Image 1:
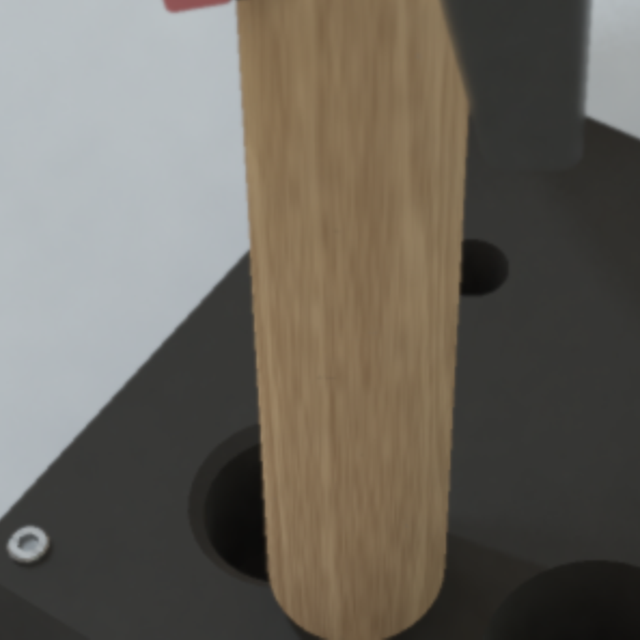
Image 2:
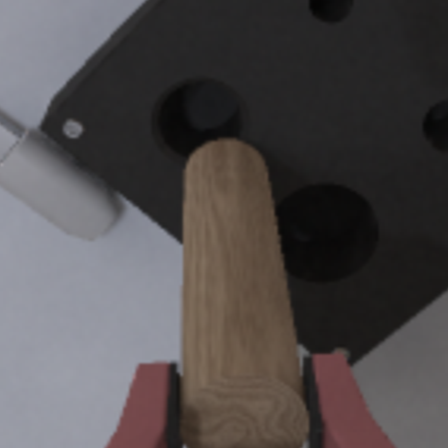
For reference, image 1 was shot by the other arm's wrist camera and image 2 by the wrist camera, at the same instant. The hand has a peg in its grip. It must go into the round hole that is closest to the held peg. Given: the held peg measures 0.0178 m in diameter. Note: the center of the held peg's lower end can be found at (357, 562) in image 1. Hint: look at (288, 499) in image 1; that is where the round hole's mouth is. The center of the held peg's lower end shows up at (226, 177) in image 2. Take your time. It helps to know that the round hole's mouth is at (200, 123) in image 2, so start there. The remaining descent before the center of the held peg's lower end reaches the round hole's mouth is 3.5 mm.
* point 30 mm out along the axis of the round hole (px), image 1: (276, 317)
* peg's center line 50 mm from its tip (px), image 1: (356, 229)
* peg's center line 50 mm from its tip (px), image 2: (234, 285)
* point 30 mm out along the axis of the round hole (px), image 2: (199, 174)
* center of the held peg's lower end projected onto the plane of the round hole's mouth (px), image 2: (225, 171)
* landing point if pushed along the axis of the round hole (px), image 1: (357, 581)
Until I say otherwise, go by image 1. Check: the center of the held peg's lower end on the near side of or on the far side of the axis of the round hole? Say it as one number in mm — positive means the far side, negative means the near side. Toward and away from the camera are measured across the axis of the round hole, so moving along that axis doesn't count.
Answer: -10.4
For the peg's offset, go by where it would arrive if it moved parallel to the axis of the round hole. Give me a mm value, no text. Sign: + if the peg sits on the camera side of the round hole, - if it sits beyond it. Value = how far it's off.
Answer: 10.4
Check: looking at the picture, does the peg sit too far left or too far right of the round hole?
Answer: Too far right
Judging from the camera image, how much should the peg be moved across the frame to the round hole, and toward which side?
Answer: 6.8 mm toward the left
